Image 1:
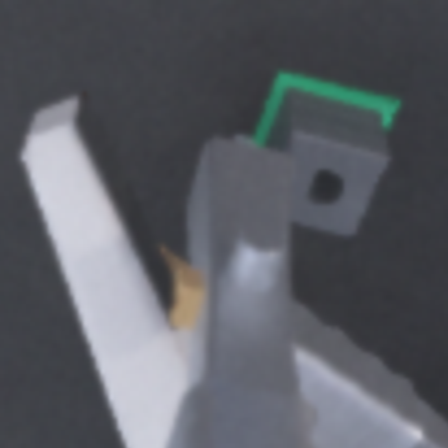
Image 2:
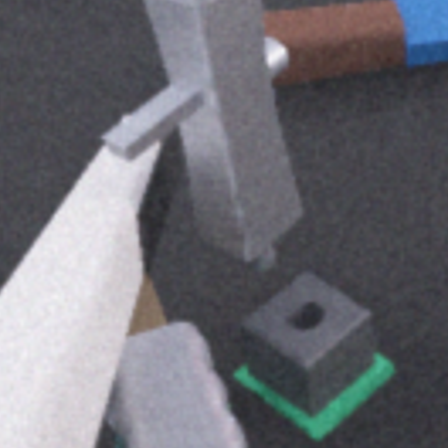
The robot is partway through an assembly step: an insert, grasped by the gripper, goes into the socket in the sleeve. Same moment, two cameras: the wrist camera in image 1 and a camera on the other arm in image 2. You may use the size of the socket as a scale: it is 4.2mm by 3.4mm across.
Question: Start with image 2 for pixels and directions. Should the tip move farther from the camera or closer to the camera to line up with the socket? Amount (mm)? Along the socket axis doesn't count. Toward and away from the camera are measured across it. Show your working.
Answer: Image 2: tip at [257, 261], socket at [305, 315]
Image 1: tip at [239, 150], socket at [323, 187]
Let g be the gap along the axis, d the offset away from image 2's camera, and s the offset to the right in image 2
s ≈ -4.4 mm
In image 2 it looks 6.7 mm out along the axis: 0.69 g + 0.73 d + 0.01 s = 6.7
In image 1 it looks -4.6 mm out along the axis: 0.57 g - 0.75 d - 0.33 s = -4.6
Solving: g = 0.7 mm, d = 8.6 mm
So: Closer, 8.6 mm

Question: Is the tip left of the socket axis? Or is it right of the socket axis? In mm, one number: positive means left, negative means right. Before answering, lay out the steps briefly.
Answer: Tip at [257, 261], socket at [305, 315]
Gap along the axis ≈ 0.8 mm
Pushed straight in, it lands at [258, 265]
Its miss has a component of 40.1 px left
Scale that way ≈ 9.18 px/mm
Offset = 40.1 / 9.18 = 4.4 mm
So: 4.4

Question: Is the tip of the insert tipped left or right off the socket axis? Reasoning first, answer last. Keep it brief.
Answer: Tip at [257, 261]
30 mm back along its center line: [213, 46]
If it were straight, that would be at [226, 46]
The difference has a component of 12.7 px left
At about 10.21 px/mm, that's 12.7 / 10.21 = 1.2 mm
Its rear end leans asin(1.2 / 30) = 2° that way, so its tip points right
So: Right
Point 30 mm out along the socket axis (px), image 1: [350, 389]
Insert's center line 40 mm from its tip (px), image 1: [239, 442]
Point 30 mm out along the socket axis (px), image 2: [279, 99]
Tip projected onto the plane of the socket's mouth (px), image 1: [239, 146]
